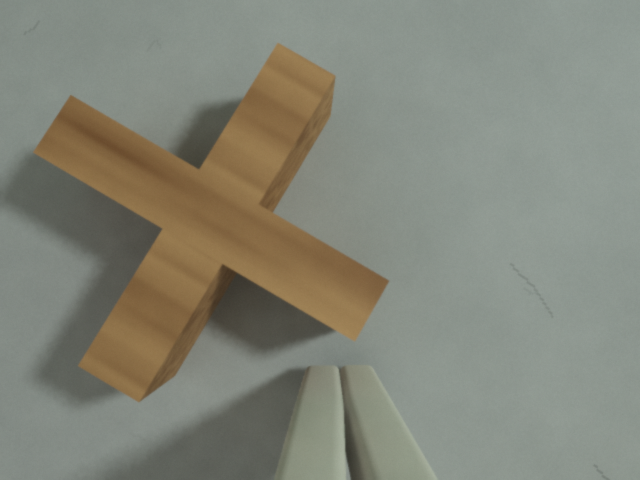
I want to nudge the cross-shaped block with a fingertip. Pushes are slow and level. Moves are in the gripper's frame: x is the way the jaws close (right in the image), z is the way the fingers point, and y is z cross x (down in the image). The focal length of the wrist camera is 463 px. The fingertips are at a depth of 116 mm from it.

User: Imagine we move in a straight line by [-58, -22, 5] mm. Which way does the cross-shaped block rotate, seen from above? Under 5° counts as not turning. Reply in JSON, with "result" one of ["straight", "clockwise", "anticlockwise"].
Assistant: {"result": "clockwise"}
